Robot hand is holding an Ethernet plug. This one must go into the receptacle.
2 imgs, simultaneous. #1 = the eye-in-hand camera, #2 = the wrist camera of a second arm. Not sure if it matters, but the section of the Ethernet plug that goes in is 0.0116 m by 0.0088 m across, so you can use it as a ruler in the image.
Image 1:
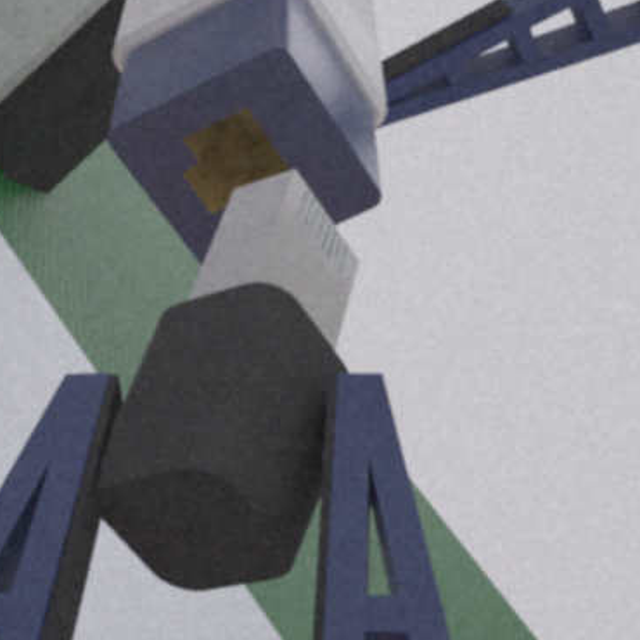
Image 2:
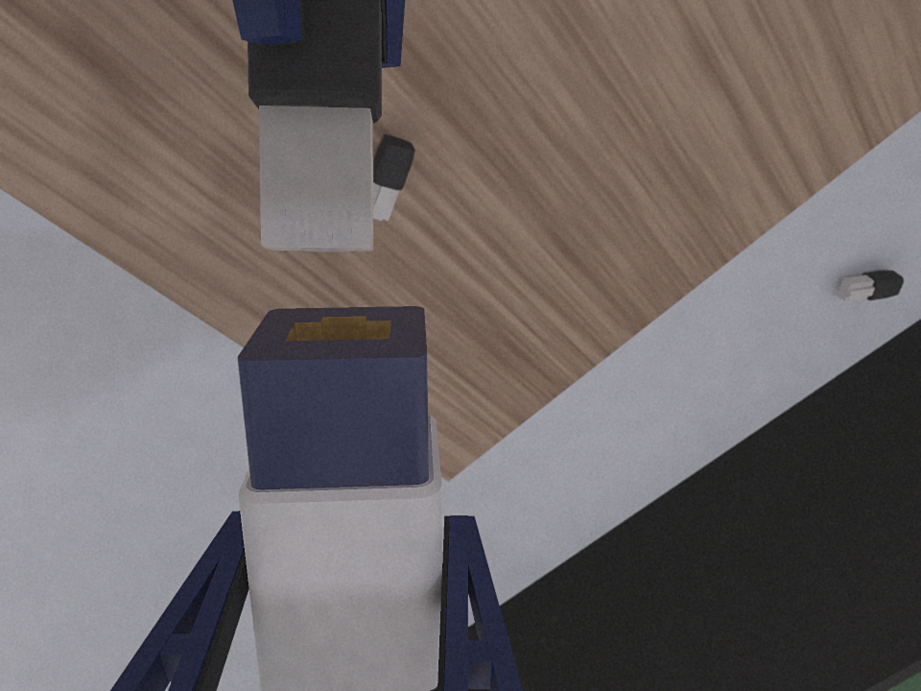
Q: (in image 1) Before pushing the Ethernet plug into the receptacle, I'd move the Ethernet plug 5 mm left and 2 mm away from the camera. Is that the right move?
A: Not yet. Swing the Ethernet plug's back end 13.0° right and 6.7° towards the camera, pivoting on its leading end. Then make that move, and slide it straight in.
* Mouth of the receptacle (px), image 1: (247, 168)
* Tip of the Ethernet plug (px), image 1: (298, 223)
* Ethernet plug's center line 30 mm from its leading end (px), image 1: (203, 501)
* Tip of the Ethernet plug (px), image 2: (319, 249)
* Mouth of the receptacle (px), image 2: (340, 330)
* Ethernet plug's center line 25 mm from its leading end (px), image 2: (317, 18)
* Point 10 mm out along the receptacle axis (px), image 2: (336, 250)
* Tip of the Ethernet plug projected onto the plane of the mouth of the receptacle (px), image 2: (325, 344)
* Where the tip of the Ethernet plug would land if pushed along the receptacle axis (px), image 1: (297, 156)

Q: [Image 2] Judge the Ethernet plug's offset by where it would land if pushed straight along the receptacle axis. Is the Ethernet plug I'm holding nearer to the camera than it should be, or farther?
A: It's nearer than it should be.
